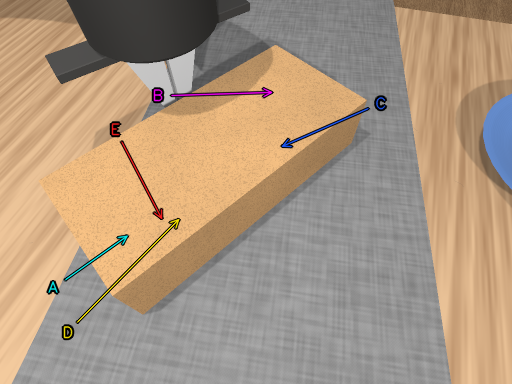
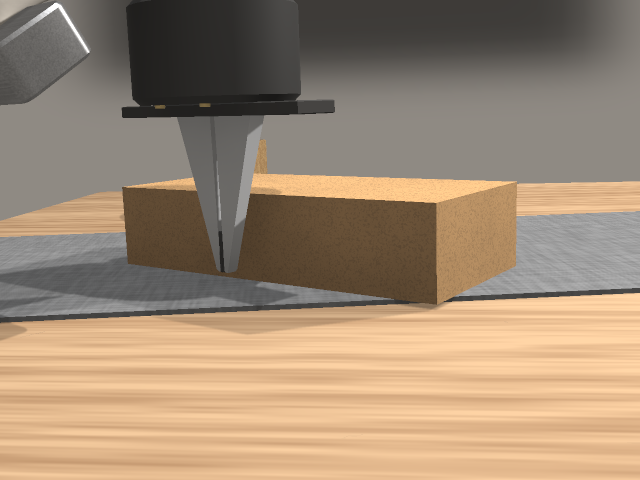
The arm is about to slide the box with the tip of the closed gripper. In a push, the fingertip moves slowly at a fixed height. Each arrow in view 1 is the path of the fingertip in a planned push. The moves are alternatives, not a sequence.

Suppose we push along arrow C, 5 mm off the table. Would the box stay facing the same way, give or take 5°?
Yes

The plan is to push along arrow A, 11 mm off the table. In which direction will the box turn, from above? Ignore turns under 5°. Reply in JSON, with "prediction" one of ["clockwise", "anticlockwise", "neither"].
{"prediction": "neither"}

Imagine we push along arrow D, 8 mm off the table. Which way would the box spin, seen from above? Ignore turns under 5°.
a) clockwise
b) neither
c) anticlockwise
b
